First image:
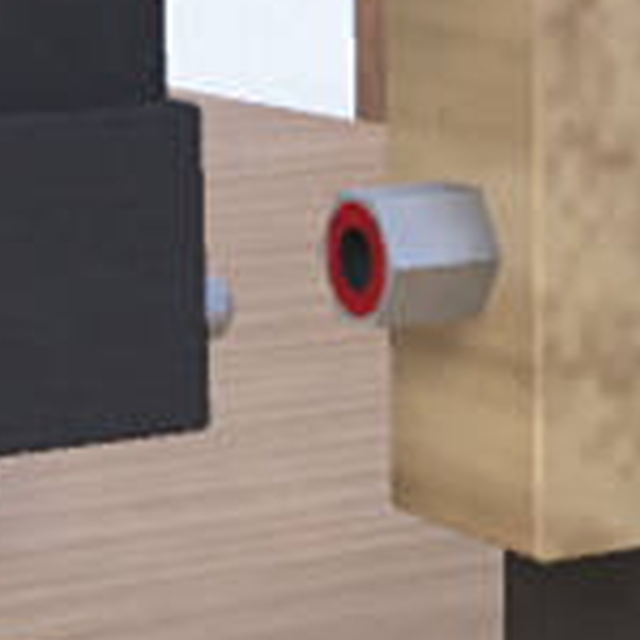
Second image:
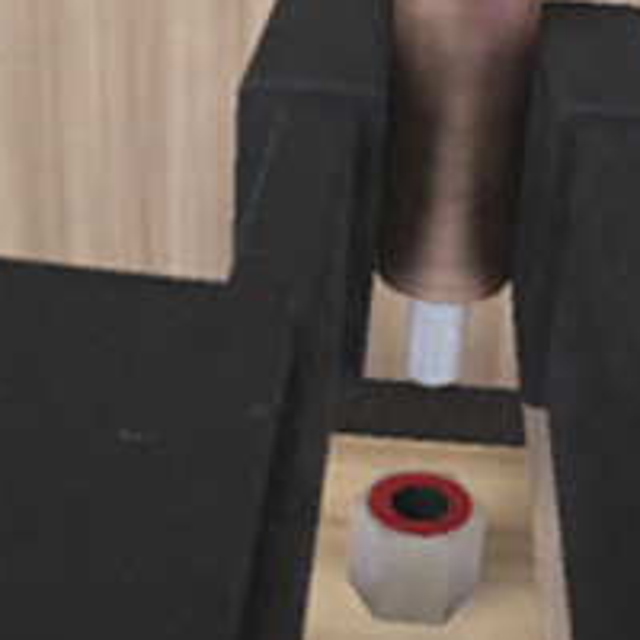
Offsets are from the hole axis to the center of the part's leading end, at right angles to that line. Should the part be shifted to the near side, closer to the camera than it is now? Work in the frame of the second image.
Yes
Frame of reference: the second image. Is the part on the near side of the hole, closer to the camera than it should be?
No
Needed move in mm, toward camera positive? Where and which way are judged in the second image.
2.8 mm
